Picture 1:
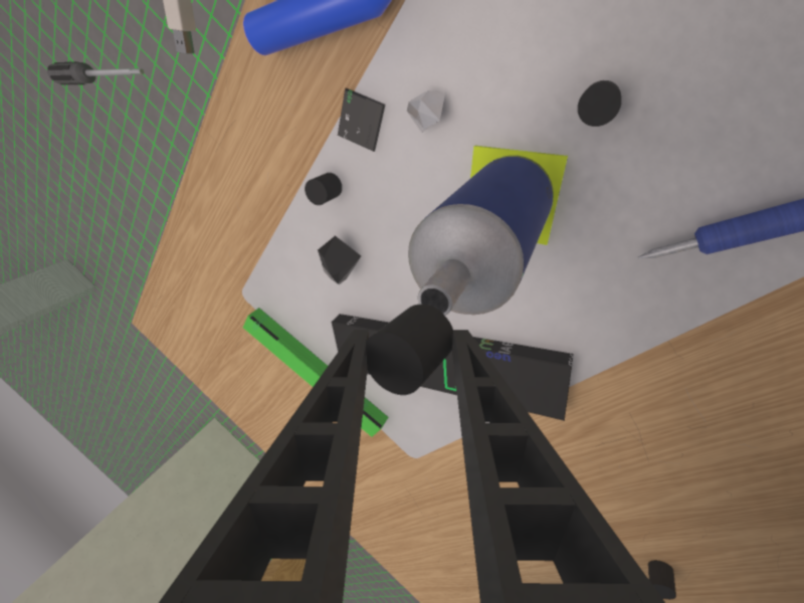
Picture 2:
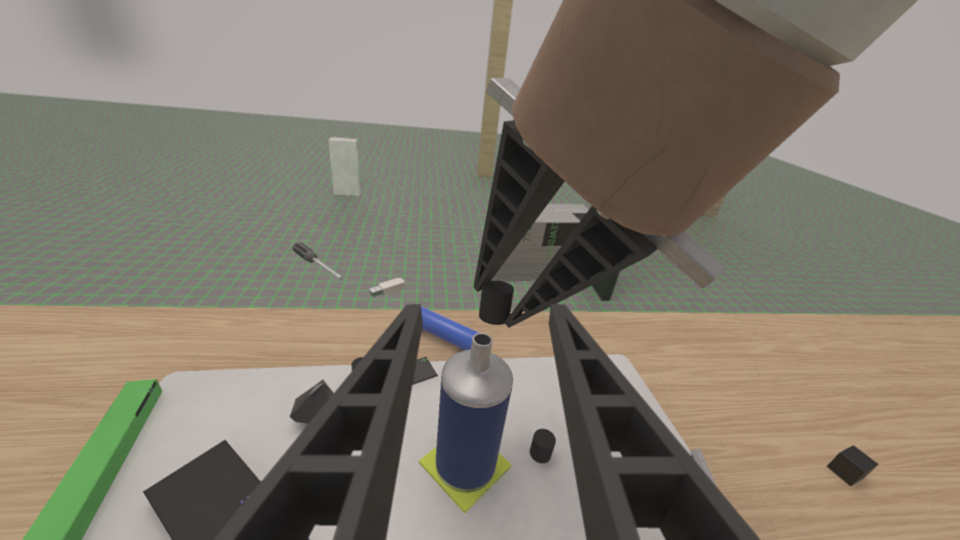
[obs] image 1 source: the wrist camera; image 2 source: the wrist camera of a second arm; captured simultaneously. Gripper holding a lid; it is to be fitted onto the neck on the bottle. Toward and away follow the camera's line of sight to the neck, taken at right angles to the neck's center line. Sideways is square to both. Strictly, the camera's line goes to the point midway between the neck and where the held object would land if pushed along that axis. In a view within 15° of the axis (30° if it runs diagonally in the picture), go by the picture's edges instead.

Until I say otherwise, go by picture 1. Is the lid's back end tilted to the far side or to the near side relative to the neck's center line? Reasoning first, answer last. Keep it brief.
Leading end at (427, 332)
10 mm back along its center line: (408, 349)
If it were straight, that would be at (412, 354)
The difference has a component of 1.7 px to the near side
At about 2.89 px/mm, that's 1.7 / 2.89 = 0.6 mm
Its back end leans asin(0.6 / 10) = 3° that way, so its leading end points to the far side
=> Near side
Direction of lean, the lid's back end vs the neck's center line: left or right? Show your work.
Leading end at (427, 332)
10 mm back along its center line: (408, 349)
If it were straight, that would be at (412, 354)
The difference has a component of 5.8 px left
At about 4.08 px/mm, that's 5.8 / 4.08 = 1.4 mm
Its back end leans asin(1.4 / 10) = 8° that way, so its leading end points right
=> Left
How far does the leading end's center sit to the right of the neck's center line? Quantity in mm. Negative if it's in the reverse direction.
3.3
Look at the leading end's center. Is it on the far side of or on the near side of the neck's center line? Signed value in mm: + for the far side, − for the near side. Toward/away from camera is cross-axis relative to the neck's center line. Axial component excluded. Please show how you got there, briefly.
Picture 1: leading end at (427, 332), neck at (434, 301)
Picture 2: leading end at (494, 317), neck at (482, 339)
Let g be the gap along the axis, d the offset away from picture 1's camera, and s the offset to the right in picture 1
s ≈ 3.3 mm
In picture 1 it looks 7.7 mm out along the axis: 0.61 g + 0.8 d - 0.02 s = 7.7
In picture 2 it looks 12.1 mm out along the axis: 0.76 g - 0.29 d - 0.58 s = 12.1
Solving: g = 17.2 mm, d = -3.4 mm
=> -3.4
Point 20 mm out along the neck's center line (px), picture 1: (407, 338)
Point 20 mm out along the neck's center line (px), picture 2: (486, 310)
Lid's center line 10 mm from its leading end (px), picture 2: (496, 300)
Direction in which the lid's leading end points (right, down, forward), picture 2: [-0.10, 0.92, 0.37]
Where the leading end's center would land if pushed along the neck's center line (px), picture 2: (490, 342)
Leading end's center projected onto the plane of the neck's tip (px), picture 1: (448, 300)
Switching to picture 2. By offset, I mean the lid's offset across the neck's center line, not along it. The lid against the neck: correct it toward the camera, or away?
away
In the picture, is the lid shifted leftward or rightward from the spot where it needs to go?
It's shifted rightward.
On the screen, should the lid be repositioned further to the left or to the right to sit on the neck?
It should be repositioned further to the left.
